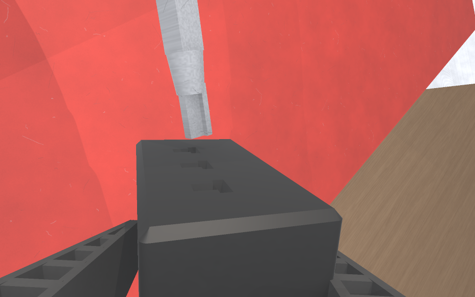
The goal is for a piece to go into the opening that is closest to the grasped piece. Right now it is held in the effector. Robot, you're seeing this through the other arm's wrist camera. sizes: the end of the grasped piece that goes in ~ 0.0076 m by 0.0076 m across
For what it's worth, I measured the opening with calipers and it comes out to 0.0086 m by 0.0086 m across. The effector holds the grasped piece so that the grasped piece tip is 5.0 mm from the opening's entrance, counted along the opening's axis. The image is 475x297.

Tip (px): [197, 136]
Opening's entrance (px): [185, 150]
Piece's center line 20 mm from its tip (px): [188, 76]
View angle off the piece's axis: 78°
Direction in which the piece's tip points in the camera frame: [0.11, 0.96, 0.27]
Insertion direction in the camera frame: [-0.06, 0.97, 0.22]
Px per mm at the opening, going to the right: 2.9
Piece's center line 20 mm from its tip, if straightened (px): [198, 76]
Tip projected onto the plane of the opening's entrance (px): [196, 150]
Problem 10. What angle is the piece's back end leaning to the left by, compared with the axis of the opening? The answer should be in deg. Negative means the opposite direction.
10
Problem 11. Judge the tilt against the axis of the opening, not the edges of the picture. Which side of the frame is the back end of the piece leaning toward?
Left
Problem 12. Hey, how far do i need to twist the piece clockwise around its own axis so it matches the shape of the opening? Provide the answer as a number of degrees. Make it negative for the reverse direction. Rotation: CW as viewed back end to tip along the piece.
26
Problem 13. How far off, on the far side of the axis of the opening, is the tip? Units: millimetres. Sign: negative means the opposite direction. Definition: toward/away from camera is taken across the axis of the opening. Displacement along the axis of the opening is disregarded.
1
